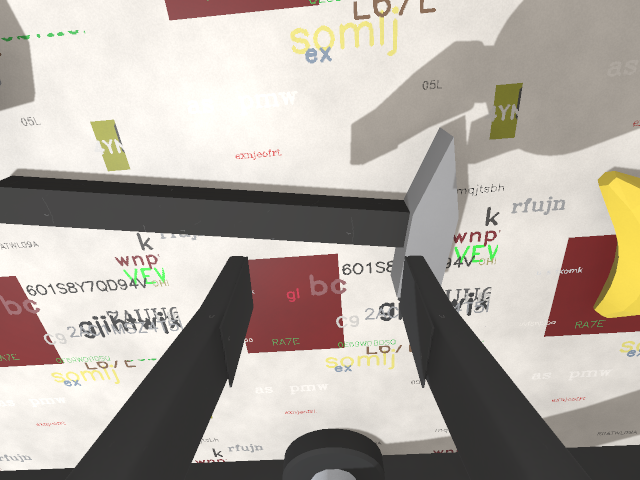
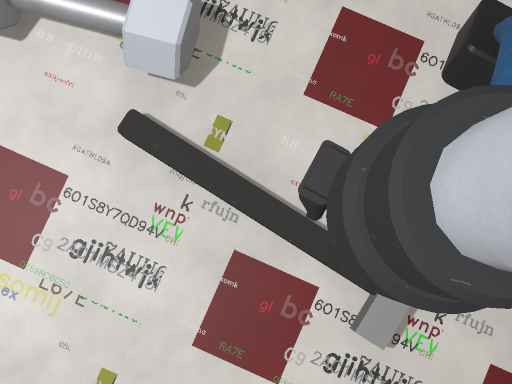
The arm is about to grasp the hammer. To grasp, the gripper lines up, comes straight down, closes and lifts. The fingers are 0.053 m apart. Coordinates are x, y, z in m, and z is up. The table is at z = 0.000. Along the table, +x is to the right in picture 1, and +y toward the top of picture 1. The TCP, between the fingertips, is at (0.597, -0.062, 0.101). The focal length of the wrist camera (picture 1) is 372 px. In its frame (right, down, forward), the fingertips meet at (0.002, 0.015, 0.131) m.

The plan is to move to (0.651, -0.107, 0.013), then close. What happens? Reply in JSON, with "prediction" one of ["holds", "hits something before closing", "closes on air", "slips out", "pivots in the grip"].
{"prediction": "holds"}
